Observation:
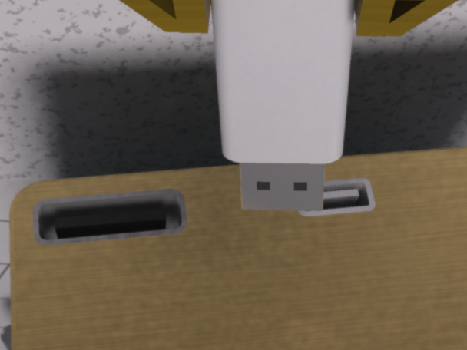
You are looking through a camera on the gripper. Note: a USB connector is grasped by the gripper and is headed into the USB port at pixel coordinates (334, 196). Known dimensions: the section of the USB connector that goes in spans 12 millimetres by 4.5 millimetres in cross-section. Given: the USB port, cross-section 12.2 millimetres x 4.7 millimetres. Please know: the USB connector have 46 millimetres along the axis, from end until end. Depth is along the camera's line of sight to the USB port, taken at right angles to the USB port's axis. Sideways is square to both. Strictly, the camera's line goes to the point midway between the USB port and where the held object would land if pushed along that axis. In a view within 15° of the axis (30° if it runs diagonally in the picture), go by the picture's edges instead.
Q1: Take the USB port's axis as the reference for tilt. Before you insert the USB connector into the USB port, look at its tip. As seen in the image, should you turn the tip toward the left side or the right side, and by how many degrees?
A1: The left side, 11.4 degrees

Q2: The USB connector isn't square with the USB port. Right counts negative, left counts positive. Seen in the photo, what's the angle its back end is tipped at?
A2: 11.4°

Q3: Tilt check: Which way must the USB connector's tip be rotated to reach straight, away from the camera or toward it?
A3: The tip must be rotated 10.3° away from the camera.

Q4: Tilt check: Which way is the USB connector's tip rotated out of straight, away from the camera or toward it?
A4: The tip is rotated 10.3° toward the camera.

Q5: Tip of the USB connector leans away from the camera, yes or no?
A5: No

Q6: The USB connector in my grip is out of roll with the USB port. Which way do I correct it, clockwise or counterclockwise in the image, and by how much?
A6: Counterclockwise, by 11.4°.

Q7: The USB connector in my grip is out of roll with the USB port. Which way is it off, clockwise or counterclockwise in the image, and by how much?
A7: Clockwise, by 11.4°.

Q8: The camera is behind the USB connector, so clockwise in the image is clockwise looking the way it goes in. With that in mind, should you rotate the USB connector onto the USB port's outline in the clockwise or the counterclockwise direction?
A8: Rotate it in the counterclockwise direction.

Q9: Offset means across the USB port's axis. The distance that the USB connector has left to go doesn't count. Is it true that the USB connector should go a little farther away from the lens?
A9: Yes

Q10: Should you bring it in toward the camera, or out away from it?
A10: Out away from it

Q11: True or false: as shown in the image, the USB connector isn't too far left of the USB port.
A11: False

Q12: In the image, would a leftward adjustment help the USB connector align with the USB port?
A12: No

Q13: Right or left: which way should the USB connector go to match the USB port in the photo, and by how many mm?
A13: Right, 7.9 mm
